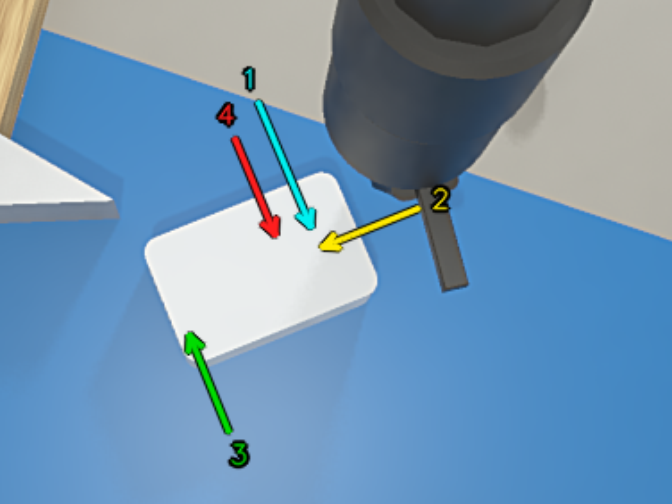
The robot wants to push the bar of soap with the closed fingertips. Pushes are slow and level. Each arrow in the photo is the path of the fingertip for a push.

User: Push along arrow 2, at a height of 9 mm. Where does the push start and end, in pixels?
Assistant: From [418, 208] to [323, 246]

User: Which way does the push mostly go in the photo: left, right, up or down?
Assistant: left

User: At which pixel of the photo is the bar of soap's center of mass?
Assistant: [260, 272]

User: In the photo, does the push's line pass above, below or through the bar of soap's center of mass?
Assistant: Through it

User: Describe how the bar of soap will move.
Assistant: It slides along with almost no turn.
